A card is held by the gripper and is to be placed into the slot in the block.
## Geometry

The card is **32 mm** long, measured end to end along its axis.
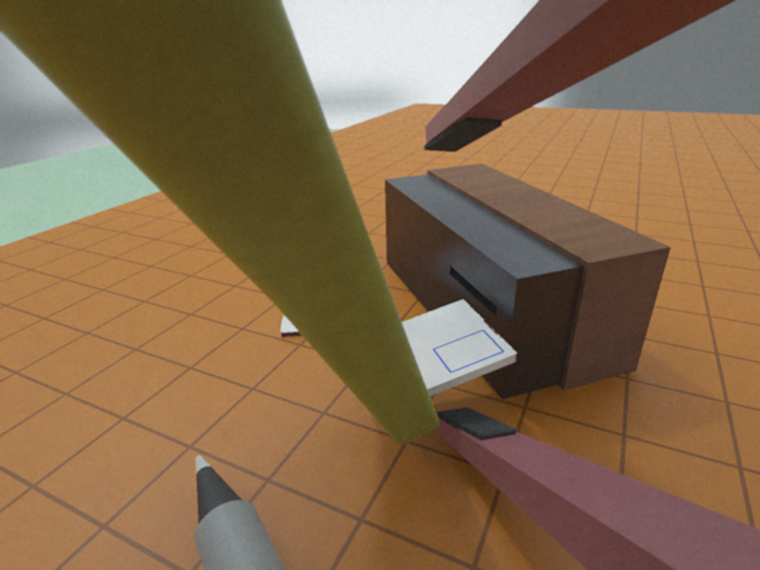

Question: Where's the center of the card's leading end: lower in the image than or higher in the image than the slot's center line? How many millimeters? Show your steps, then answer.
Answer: Leading end at (488, 327), slot at (471, 289)
Gap along the axis ≈ 3.5 mm
Pushed straight in, it lands at (501, 324)
Its miss has a component of 40.6 px toward the bottom of the picture
Scale that way ≈ 4.12 px/mm
Offset = 40.6 / 4.12 = 9.9 mm
So: 9.9 mm lower
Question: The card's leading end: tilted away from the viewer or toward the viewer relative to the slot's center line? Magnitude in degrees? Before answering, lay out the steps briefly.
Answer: Leading end at (488, 327)
10 mm back along its center line: (449, 342)
If it were straight, that would be at (448, 336)
The difference has a component of 1.8 px away from the viewer
At about 1.74 px/mm, that's 1.8 / 1.74 = 1.0 mm
Its tail end leans asin(1.0 / 10) = 6° that way, so its leading end points toward the viewer
So: 6° toward
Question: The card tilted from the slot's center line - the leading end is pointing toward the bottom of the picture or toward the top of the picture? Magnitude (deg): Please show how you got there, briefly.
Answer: Leading end at (488, 327)
10 mm back along its center line: (449, 342)
If it were straight, that would be at (448, 336)
The difference has a component of 6.5 px toward the bottom of the picture
At about 4.48 px/mm, that's 6.5 / 4.48 = 1.5 mm
Its tail end leans asin(1.5 / 10) = 9° that way, so its leading end points toward the top of the picture
So: 9° up
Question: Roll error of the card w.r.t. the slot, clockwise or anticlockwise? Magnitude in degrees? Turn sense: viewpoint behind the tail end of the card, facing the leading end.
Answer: 0°
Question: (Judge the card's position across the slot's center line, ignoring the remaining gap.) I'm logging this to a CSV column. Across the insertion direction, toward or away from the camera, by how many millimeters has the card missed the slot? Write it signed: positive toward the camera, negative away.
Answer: 11.3
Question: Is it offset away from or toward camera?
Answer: Toward
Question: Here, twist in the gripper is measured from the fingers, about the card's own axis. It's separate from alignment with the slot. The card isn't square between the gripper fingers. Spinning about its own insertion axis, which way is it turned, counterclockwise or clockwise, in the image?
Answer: counterclockwise
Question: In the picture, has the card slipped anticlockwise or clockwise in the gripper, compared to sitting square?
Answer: anticlockwise
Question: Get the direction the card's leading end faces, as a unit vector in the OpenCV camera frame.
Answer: [0.93, -0.33, 0.18]
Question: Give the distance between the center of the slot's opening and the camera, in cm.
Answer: 12.5 cm
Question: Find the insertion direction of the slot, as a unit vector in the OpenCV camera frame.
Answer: [0.95, -0.18, 0.27]
